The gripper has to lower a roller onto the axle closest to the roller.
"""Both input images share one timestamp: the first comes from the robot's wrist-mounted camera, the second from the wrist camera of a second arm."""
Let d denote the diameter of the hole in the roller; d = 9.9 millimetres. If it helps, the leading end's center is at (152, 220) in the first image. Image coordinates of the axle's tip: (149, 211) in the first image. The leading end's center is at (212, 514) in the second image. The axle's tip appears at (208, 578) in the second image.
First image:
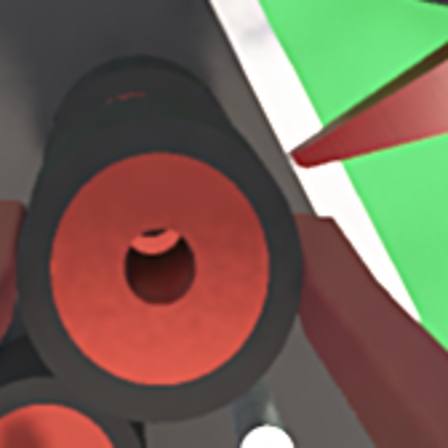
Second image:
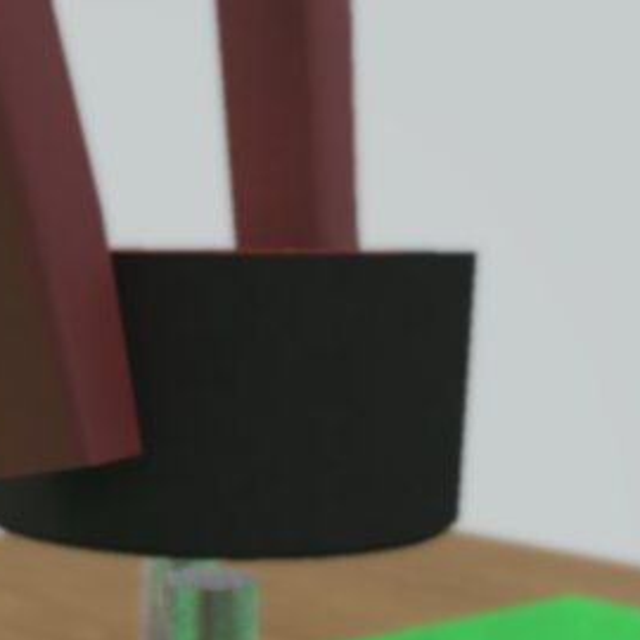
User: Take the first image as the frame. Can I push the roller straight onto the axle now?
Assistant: Yes. It's lined up and straight, so guide it straight on.
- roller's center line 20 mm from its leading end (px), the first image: (159, 263)
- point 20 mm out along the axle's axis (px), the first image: (156, 252)
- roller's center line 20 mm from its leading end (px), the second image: (220, 265)
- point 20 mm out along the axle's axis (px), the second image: (216, 335)
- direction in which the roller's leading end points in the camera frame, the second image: [0.00, 0.97, 0.23]
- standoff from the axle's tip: 5.5 mm
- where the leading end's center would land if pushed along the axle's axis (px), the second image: (210, 579)
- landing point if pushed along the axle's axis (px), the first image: (150, 210)
